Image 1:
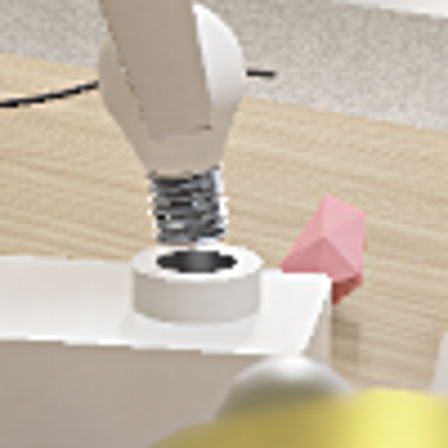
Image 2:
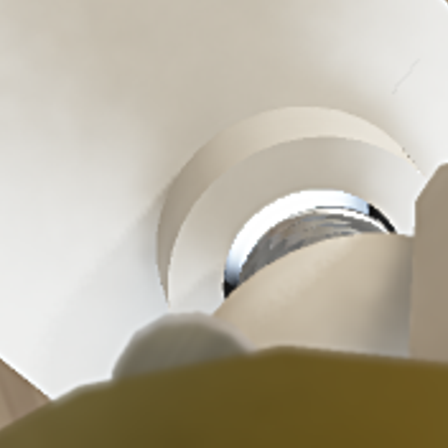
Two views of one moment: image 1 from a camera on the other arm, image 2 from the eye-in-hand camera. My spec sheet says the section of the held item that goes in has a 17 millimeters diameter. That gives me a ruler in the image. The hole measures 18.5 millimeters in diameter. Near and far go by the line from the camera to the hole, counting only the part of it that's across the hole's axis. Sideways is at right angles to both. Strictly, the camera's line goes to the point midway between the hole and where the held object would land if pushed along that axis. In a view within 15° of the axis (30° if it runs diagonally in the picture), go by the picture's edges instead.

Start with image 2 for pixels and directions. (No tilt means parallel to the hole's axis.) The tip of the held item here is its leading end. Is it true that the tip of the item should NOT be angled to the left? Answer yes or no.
no
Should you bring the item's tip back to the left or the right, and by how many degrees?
The left, 3°
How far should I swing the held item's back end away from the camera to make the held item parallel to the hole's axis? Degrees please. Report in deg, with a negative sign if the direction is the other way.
5
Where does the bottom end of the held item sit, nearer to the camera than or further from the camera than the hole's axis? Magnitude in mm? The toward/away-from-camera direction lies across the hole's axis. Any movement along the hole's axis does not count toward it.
Nearer, 1 mm
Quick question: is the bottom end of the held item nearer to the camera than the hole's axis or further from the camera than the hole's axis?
Nearer
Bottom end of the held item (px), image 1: [192, 238]
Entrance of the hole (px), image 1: [196, 261]
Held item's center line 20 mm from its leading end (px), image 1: [181, 150]
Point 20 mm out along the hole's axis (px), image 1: [195, 174]
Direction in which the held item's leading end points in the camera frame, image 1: [0.06, 0.91, 0.40]
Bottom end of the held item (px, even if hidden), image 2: [324, 287]
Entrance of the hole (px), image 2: [316, 279]
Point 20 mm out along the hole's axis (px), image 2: [361, 364]
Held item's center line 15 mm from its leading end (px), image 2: [343, 344]
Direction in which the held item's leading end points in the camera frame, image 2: [-0.11, -0.37, 0.92]
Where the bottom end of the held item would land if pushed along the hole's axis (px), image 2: [313, 267]
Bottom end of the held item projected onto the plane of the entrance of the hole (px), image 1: [192, 260]
